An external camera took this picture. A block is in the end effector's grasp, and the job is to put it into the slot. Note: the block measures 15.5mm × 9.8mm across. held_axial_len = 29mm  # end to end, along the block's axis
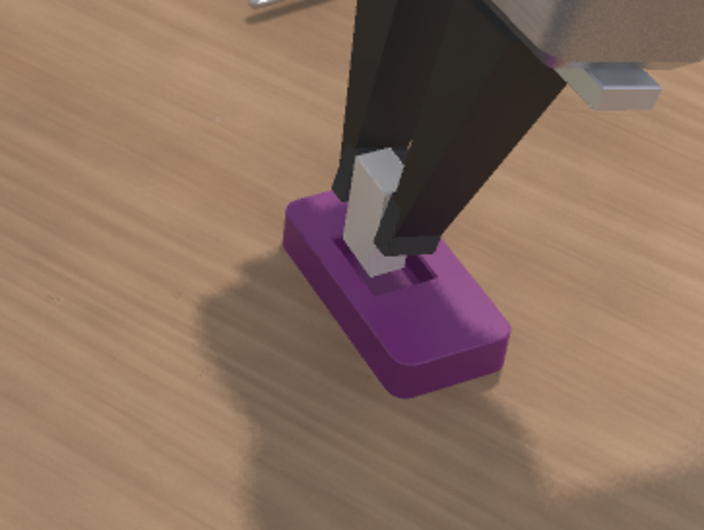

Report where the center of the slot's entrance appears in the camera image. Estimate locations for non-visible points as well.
(383, 257)
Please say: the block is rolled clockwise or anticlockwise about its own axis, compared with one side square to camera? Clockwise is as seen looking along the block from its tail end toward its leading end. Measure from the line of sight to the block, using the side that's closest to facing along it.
Anticlockwise
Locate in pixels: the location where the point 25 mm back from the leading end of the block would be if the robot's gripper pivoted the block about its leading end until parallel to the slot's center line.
(383, 178)
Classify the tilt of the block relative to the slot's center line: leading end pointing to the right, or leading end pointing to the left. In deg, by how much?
Left, 1°
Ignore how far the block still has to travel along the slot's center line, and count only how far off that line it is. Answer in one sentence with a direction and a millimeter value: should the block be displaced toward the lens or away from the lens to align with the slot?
It should be displaced 2 mm away from the lens.
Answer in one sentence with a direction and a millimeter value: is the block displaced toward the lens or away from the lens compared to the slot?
It is displaced 2 mm toward the lens.
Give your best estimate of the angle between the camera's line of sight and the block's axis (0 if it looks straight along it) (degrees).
47°
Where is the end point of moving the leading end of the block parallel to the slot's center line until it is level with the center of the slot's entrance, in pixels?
(372, 260)
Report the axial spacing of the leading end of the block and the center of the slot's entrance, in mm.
2 mm
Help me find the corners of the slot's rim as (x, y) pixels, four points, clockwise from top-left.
(333, 238), (392, 221), (435, 276), (374, 294)
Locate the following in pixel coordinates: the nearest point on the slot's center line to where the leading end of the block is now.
(384, 251)
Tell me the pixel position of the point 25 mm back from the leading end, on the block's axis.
(385, 180)
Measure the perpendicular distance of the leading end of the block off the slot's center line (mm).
3 mm
